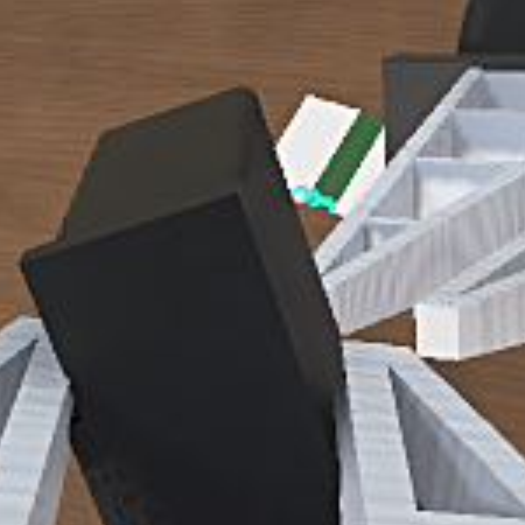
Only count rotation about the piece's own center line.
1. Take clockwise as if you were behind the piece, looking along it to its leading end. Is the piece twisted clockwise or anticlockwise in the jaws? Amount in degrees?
24 degrees anticlockwise
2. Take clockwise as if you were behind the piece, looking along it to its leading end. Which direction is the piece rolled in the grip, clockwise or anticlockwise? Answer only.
anticlockwise
